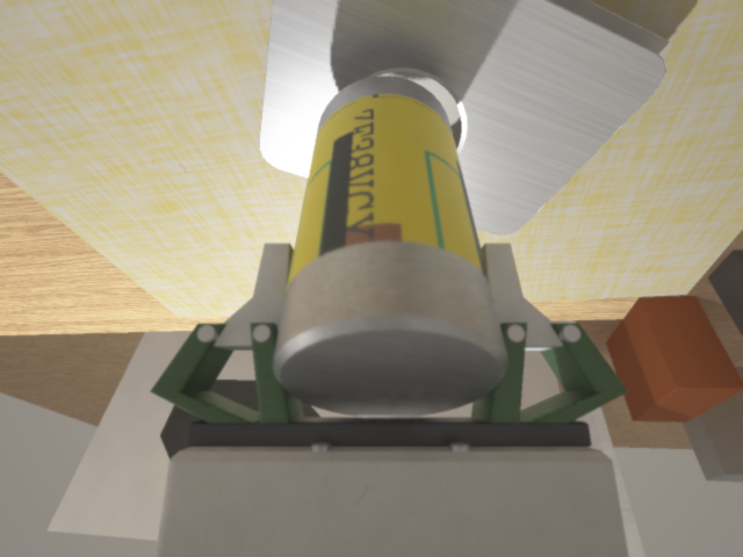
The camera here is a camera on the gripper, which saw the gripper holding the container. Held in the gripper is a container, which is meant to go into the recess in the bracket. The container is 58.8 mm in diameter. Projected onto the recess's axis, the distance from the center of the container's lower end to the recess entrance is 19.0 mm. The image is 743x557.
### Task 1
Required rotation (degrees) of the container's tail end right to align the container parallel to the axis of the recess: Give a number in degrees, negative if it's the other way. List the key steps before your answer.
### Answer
Leading end at [383, 143]
50 mm back along its center line: [385, 221]
If it were straight, that would be at [376, 224]
The difference has a component of 9.0 px right
At about 2.79 px/mm, that's 9.0 / 2.79 = 3.2 mm
Its tail end leans asin(3.2 / 50) = 4° that way, so its leading end points left
Answer: -4

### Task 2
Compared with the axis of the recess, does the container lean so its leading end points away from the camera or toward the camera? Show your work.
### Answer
Leading end at [383, 143]
50 mm back along its center line: [385, 221]
If it were straight, that would be at [376, 224]
The difference has a component of 3.4 px toward the camera
At about 1.98 px/mm, that's 3.4 / 1.98 = 1.7 mm
Its tail end leans asin(1.7 / 50) = 2° that way, so its leading end points away from the camera
Answer: Away

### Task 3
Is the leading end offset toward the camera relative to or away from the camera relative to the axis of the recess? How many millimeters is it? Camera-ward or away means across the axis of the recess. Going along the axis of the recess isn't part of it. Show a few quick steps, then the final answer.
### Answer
Leading end at [383, 143], recess at [399, 136]
Gap along the axis ≈ 19.0 mm
Pushed straight in, it lands at [385, 119]
Its miss has a component of 15.4 px toward the camera
Scale that way ≈ 1.91 px/mm
Offset = 15.4 / 1.91 = 8.1 mm
Answer: 8.1 mm toward

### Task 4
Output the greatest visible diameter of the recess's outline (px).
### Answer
123

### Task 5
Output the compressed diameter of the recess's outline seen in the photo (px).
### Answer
111

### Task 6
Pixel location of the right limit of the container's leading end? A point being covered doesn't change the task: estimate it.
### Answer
[445, 144]

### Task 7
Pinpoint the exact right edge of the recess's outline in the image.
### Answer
[460, 139]

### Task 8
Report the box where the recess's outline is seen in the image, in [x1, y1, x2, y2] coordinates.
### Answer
[339, 72, 461, 184]

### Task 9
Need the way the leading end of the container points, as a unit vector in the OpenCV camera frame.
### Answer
[0.00, -0.78, 0.62]

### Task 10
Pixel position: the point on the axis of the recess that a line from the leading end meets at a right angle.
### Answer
[398, 159]
